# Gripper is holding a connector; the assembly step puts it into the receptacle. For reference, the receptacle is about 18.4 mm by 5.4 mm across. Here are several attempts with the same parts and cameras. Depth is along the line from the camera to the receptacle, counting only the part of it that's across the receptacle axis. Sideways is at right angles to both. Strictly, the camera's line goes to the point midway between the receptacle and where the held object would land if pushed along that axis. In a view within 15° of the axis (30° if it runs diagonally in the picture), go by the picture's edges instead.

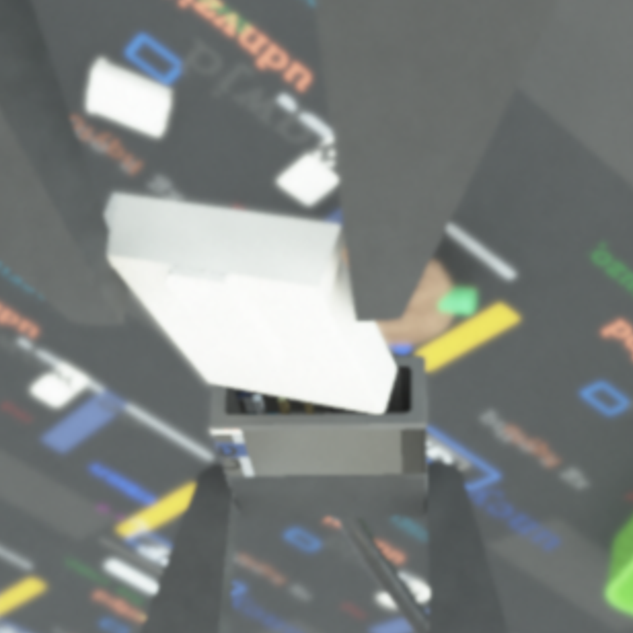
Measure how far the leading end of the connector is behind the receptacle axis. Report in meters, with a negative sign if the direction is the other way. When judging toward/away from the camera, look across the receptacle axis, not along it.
-0.001

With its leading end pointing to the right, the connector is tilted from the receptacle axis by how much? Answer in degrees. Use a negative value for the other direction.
11

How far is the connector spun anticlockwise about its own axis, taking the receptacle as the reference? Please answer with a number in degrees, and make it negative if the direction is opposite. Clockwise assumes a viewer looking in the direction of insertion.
-16

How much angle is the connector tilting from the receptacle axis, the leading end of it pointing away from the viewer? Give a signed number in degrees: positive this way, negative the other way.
2

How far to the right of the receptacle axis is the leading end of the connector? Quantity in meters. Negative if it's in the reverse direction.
-0.001
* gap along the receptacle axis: 0.005 m

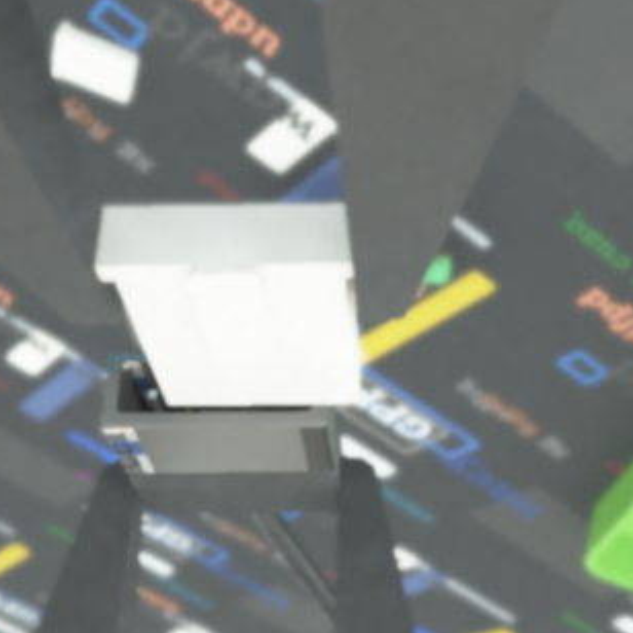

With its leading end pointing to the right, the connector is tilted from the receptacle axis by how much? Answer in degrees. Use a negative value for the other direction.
0

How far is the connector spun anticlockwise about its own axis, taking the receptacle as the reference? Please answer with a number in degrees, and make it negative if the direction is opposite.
0

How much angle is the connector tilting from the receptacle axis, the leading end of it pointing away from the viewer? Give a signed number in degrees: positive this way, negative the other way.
0

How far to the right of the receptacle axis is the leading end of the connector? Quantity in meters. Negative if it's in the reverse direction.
0.004
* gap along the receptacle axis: 0.000 m

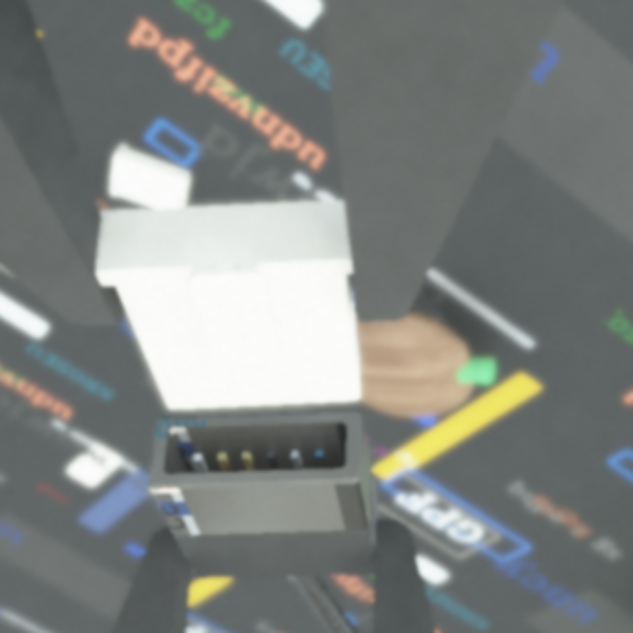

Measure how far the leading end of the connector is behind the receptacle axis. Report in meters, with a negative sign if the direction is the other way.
0.001

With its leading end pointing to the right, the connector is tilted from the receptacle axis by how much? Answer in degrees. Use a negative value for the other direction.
-1

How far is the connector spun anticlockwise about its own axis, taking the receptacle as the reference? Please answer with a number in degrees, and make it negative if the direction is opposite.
2

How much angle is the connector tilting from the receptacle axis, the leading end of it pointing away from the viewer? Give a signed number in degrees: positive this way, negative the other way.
6

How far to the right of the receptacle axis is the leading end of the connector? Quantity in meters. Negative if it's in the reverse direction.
0.003
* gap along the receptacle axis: 0.010 m

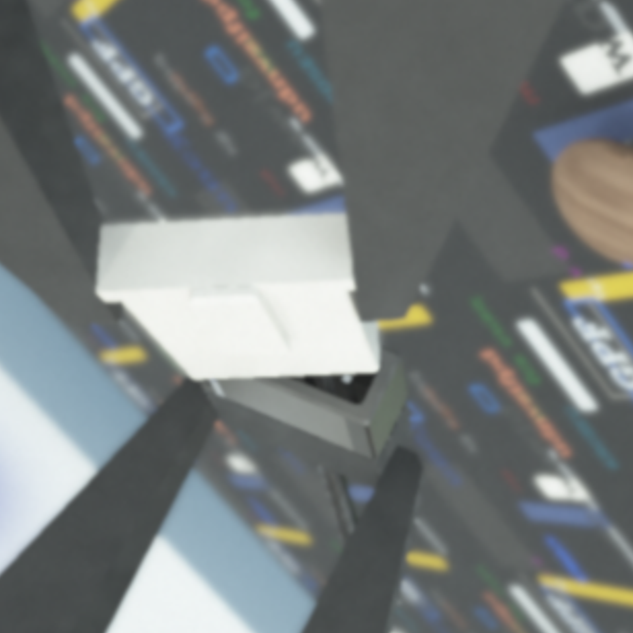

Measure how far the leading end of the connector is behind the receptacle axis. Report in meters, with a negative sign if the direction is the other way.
-0.002

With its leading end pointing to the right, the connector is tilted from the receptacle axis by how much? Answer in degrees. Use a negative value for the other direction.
4

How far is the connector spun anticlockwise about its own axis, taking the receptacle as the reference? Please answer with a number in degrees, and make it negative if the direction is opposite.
25

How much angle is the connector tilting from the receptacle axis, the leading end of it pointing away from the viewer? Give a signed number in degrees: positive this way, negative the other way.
4
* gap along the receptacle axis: 0.005 m

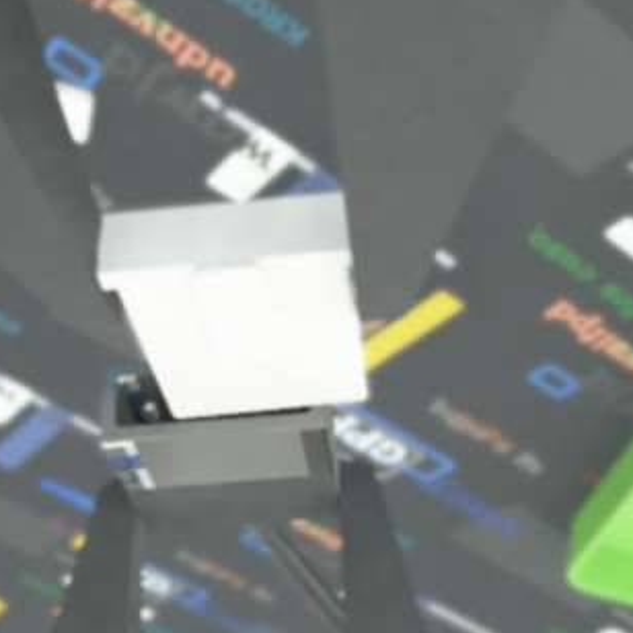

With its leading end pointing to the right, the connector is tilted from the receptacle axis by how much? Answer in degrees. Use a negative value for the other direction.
1

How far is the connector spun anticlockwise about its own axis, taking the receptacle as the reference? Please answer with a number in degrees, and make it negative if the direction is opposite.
1

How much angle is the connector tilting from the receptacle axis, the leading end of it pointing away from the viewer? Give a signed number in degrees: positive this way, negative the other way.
-1

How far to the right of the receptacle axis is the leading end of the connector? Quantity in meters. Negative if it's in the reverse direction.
0.005
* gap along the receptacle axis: 0.000 m
